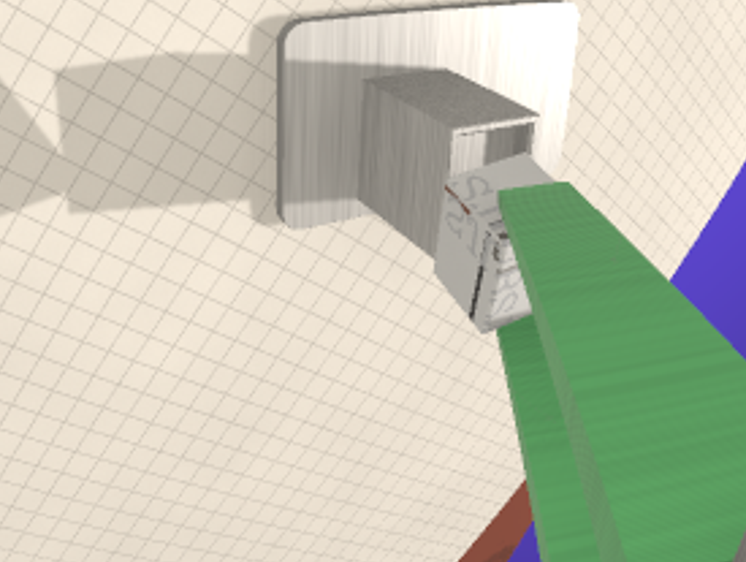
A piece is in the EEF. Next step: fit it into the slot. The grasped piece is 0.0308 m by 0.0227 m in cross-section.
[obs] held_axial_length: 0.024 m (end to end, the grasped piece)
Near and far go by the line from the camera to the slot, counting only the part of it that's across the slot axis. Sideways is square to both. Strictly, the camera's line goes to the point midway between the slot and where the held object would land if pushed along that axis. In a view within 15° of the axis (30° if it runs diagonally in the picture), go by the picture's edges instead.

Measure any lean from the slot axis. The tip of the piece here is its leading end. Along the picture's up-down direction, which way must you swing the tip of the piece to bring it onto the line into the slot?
Downward

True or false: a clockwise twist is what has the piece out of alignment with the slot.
False

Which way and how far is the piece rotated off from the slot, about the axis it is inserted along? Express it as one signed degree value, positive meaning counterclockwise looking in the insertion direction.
+9°

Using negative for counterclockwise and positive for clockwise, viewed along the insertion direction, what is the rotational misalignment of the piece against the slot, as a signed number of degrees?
-9°

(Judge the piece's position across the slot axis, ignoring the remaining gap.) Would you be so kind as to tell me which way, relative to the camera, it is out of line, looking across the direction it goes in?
Toward the camera

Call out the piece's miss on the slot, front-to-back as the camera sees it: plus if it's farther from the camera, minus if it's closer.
-9.3 mm

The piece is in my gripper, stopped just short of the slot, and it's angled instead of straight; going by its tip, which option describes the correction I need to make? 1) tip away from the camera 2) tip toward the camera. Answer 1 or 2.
1

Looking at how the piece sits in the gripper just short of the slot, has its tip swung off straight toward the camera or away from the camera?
Its tip has swung 8° toward the camera.

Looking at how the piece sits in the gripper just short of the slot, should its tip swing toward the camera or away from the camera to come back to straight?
Its tip should swing 8° away from the camera.

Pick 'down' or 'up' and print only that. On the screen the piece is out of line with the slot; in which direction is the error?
down
